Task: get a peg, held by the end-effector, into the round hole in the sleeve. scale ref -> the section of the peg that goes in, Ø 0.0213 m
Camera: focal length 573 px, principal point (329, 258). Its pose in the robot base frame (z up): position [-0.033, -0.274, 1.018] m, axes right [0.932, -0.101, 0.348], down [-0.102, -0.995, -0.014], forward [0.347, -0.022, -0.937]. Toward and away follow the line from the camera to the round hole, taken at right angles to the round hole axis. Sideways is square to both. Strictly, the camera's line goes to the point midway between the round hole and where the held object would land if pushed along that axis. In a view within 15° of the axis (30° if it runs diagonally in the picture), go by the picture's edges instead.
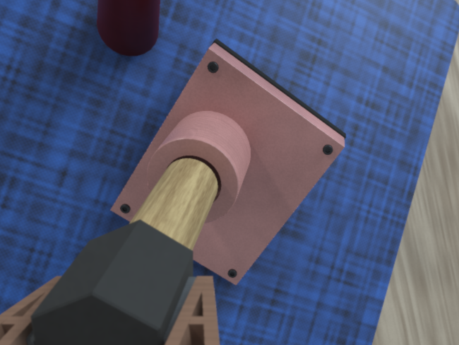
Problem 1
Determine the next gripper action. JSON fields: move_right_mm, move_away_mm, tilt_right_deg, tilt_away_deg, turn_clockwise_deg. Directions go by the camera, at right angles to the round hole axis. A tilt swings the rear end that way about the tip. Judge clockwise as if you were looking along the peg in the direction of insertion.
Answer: {"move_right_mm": 0.4, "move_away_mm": 0.5, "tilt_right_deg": 0, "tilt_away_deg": 0, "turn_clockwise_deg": 0}

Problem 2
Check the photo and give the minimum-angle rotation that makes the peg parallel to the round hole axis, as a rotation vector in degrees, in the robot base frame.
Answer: [0, 0, 0]

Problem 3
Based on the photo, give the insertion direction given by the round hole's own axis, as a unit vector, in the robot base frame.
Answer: [0.36, 0.47, -0.81]

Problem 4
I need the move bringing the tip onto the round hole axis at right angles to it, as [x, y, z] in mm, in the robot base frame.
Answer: [0.2, -0.6, -0.3]
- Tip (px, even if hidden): (191, 182)
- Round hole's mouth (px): (192, 182)
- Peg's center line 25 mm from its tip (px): (176, 209)
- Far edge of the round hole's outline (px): (180, 204)
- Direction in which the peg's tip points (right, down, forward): [0.00, -0.49, 0.87]
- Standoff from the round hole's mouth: 1.3 mm
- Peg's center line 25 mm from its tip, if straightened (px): (176, 209)
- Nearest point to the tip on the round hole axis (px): (192, 183)
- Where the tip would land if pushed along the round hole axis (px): (192, 181)
